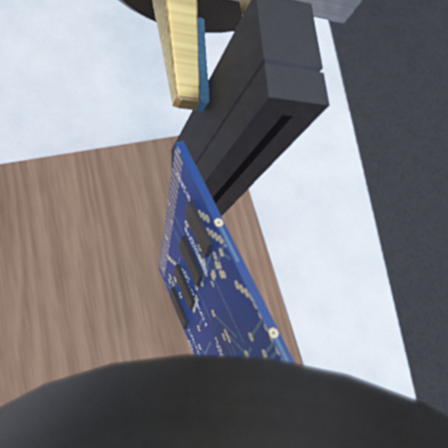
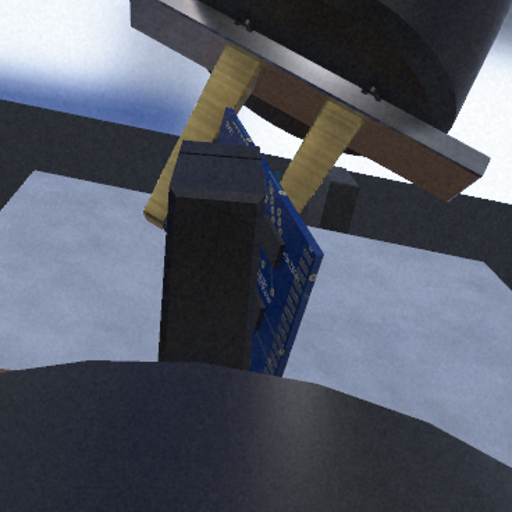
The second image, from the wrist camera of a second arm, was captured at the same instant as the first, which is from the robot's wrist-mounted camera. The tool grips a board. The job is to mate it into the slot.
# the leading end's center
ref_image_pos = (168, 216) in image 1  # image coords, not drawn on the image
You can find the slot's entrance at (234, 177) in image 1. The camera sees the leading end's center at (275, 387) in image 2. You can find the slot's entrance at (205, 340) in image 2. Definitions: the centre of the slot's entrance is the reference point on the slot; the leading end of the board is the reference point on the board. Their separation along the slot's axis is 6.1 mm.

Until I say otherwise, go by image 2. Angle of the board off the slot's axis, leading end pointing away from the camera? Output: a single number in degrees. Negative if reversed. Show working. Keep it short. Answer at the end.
Leading end at (275, 387)
10 mm back along its center line: (258, 346)
If it were straight, that would be at (272, 356)
The difference has a component of 12.1 px towards the camera
At about 4.83 px/mm, that's 12.1 / 4.83 = 2.5 mm
Its back end leans asin(2.5 / 10) = 14° that way, so its leading end points away from the camera
Final answer: 14
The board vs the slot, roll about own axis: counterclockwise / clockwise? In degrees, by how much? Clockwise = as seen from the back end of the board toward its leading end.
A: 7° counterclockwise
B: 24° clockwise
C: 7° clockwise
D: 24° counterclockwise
A
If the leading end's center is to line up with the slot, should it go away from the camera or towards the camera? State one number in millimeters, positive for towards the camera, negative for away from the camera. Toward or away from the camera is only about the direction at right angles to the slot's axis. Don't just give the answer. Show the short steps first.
Image 2: leading end at (275, 387), slot at (205, 340)
Image 1: leading end at (168, 216), slot at (234, 177)
Let g be the gap along the axis, d the offset away from image 2's camera, and s the offset to the right in image 2
s ≈ 11.7 mm
In image 2 it looks -6.7 mm out along the axis: 0.49 g - 0.87 d + 0.08 s = -6.7
In image 1 it looks 7.8 mm out along the axis: 0.92 g + 0.35 d - 0.18 s = 7.8
Solving: g = 6.1 mm, d = 12.2 mm
Final answer: 12.2
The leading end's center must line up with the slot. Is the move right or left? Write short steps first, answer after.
Leading end at (275, 387), slot at (205, 340)
Gap along the axis ≈ 6.1 mm
Pushed straight in, it lands at (277, 408)
Its miss has a component of 71.0 px right
Scale that way ≈ 6.05 px/mm
Offset = 71.0 / 6.05 = 11.7 mm
Final answer: Left
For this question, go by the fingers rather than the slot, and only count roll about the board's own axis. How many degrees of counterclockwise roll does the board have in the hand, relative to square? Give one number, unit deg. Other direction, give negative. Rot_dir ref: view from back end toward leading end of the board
-14
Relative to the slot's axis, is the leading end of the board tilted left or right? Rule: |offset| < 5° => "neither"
Right
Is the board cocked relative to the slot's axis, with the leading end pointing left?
No
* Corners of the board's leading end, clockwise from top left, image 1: (174, 145), (182, 143), (164, 265), (158, 267)
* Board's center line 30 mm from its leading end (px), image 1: (221, 334)
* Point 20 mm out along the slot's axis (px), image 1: (241, 263)
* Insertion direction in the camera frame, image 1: [-0.09, -0.91, 0.40]
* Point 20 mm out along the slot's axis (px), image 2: (209, 286)
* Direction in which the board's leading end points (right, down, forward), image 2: [0.20, 0.44, -0.88]
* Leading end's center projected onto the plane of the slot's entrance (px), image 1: (167, 192)
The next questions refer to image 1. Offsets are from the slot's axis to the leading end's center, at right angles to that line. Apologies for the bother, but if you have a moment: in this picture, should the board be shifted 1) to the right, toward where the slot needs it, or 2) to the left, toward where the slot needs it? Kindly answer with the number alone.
1
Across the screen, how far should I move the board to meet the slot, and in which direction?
15.7 mm to the right
